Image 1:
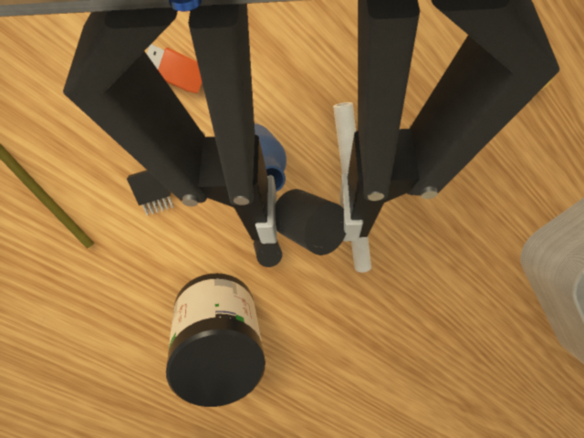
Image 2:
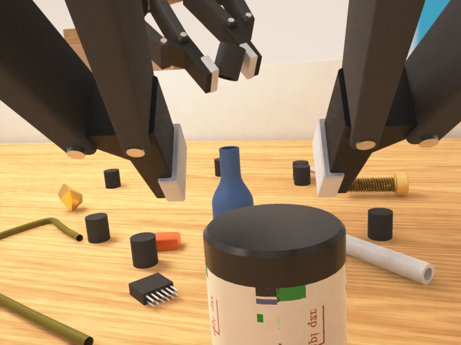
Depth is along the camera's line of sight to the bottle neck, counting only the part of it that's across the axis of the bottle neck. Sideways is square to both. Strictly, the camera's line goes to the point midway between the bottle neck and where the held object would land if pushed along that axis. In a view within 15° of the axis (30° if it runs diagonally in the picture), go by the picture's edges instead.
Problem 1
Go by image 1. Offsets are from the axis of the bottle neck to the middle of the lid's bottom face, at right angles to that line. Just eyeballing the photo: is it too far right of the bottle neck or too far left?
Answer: It's too far right.

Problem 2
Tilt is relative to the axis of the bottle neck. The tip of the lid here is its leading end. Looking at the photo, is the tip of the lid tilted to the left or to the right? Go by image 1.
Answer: To the left.
